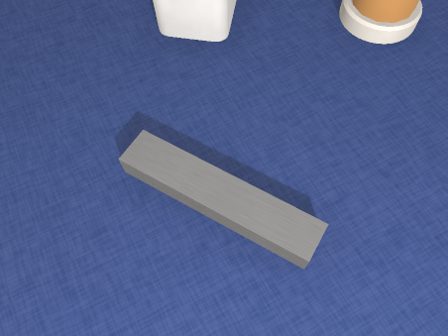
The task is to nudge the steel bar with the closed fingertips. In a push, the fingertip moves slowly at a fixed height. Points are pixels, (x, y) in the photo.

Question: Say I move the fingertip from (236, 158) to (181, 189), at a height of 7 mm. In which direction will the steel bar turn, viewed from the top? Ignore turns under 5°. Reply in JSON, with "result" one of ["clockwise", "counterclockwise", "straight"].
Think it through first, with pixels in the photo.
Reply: In the photo, it goes mostly left.
The center of mass is at (219, 196).
The push's line passes above the center of mass.
Pushing left, above the center of mass, turns it counterclockwise.
Answer: {"result": "counterclockwise"}
